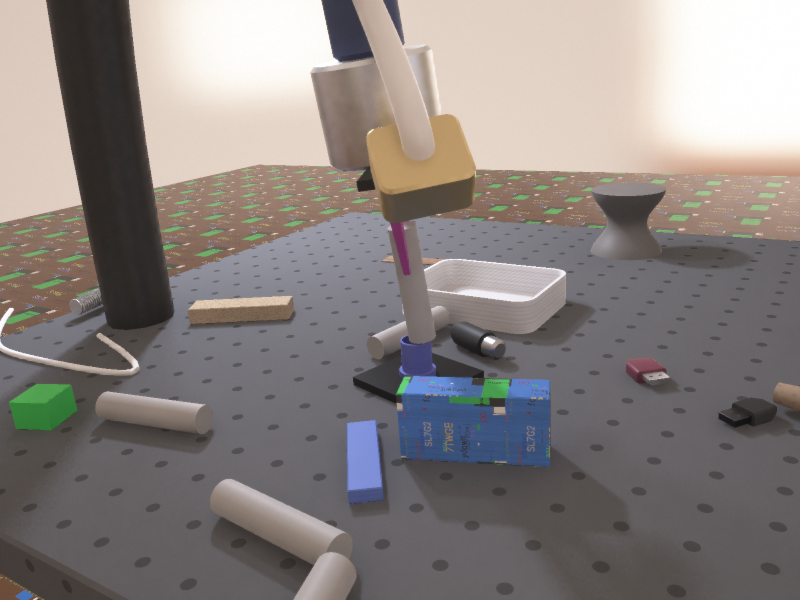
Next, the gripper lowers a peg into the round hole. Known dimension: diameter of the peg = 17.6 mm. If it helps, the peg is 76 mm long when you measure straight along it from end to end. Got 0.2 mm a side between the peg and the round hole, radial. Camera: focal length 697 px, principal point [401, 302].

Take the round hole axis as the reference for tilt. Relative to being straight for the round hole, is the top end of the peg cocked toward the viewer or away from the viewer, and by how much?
Toward the viewer, 3°

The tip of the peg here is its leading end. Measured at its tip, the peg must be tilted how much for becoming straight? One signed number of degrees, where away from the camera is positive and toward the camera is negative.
-3°

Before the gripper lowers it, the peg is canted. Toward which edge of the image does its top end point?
Left

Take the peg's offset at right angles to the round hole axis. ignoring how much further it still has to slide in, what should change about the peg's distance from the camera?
make it farther

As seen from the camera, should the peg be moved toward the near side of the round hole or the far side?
far

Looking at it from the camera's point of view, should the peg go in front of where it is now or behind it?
behind

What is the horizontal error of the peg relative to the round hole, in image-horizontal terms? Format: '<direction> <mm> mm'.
right 4.6 mm

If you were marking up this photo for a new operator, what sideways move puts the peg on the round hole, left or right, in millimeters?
Left, 4.6 mm

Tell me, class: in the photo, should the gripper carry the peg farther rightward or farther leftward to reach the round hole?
It should carry it farther leftward.
